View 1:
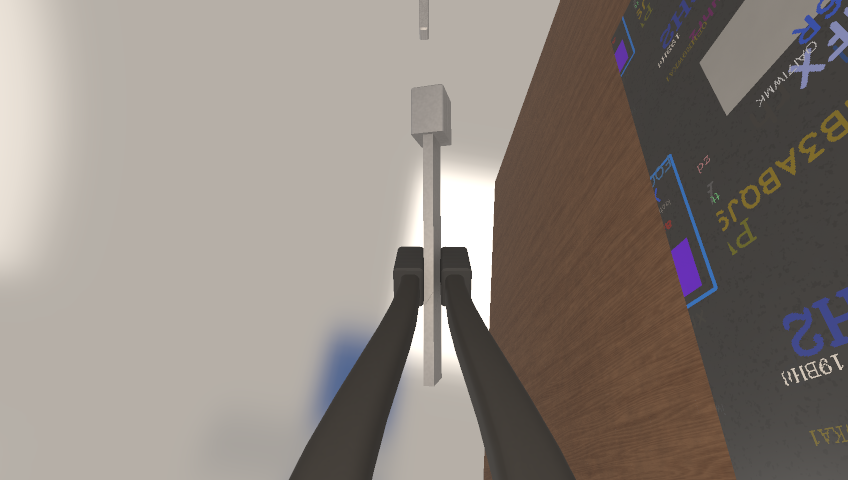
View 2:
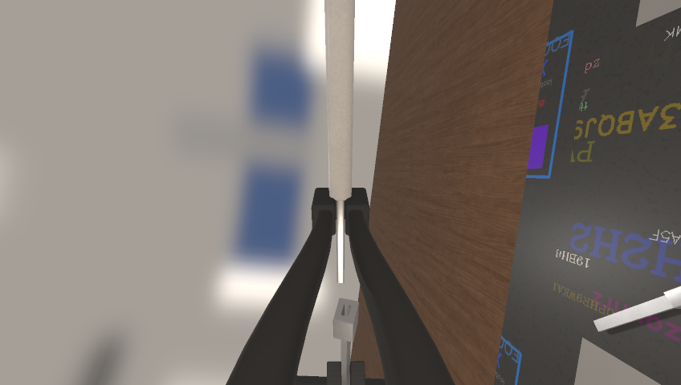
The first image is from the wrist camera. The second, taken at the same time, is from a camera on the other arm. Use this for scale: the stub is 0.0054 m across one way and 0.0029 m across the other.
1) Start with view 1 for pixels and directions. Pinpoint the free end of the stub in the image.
(423, 35)
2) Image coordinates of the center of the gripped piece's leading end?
(431, 95)
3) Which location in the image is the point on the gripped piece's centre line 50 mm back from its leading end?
(432, 266)
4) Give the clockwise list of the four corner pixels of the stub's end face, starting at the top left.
(420, 29), (426, 29), (427, 39), (421, 40)
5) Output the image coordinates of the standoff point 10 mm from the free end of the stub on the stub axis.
(423, 65)
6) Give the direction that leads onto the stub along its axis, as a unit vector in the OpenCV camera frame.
[0.00, -0.99, 0.15]
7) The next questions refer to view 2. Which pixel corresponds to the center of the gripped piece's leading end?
(346, 310)
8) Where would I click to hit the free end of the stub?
(340, 278)
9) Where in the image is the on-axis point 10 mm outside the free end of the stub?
(340, 295)
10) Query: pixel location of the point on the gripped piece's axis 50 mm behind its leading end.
(345, 369)
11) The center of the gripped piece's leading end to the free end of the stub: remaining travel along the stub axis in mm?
19.2 mm
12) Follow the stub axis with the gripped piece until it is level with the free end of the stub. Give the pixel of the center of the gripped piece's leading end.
(346, 278)
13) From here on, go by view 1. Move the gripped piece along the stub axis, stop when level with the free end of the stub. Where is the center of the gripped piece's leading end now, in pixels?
(431, 35)
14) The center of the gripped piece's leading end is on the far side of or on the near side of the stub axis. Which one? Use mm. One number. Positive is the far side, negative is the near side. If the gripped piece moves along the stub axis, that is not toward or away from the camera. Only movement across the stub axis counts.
0.1
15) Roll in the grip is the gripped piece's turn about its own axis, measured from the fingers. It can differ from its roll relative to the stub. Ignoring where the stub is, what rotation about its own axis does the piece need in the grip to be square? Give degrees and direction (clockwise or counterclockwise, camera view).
14° clockwise
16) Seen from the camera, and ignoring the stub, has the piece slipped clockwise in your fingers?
No
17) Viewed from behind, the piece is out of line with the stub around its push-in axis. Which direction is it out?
Counterclockwise
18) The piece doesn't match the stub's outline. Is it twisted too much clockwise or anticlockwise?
anticlockwise
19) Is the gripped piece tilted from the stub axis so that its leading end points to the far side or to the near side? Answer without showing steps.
near side
